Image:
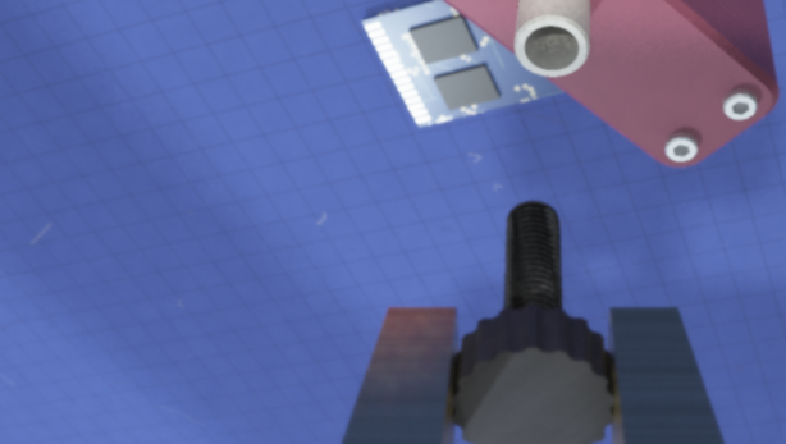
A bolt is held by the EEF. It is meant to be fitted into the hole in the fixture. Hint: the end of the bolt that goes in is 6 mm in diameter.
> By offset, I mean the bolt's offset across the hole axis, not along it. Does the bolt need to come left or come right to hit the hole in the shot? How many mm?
Right, 1 mm

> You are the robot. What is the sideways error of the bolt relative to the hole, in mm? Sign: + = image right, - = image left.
-1 mm

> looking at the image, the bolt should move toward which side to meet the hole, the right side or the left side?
the right side

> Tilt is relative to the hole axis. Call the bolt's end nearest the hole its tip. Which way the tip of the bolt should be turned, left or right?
It should be turned to the right.

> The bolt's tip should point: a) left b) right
b

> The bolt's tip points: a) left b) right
a

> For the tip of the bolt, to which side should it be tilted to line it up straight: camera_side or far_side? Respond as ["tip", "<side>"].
["tip", "camera_side"]
